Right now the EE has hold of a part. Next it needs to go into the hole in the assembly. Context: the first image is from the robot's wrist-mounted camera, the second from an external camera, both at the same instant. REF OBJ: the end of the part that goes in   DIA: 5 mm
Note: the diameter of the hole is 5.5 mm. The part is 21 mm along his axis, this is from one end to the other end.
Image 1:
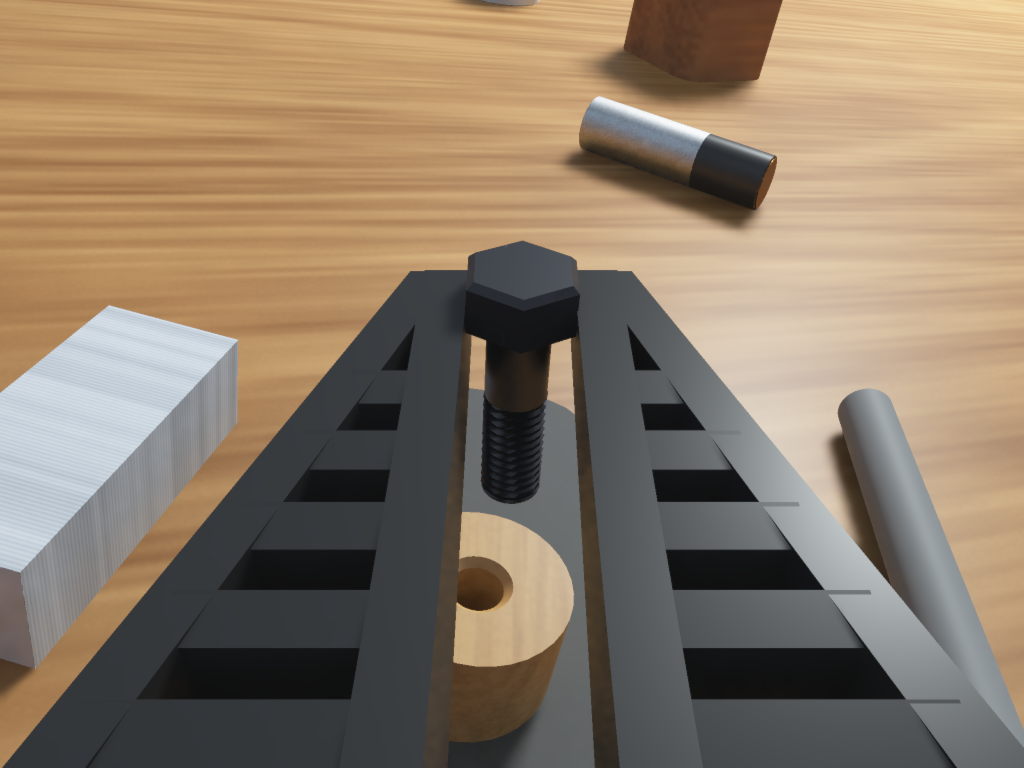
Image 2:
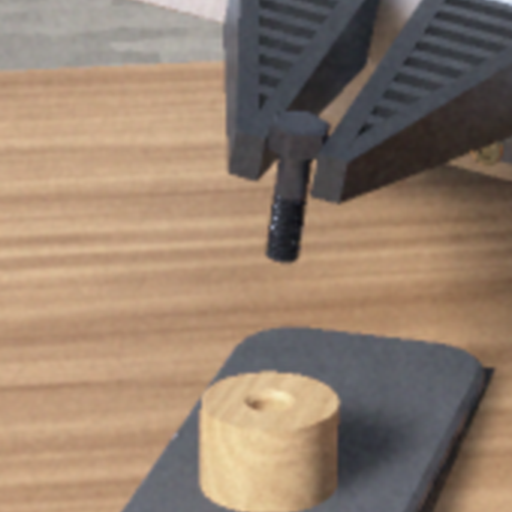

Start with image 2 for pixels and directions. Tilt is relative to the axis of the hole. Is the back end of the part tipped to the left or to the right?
right
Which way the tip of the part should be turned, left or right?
It should be turned to the right.
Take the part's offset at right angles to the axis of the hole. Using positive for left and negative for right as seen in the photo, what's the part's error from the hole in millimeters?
-1.5 mm
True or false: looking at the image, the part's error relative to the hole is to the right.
True
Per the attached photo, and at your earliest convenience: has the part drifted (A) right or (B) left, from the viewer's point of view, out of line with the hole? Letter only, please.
A
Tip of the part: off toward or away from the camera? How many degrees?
Away, 2°
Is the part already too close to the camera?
No
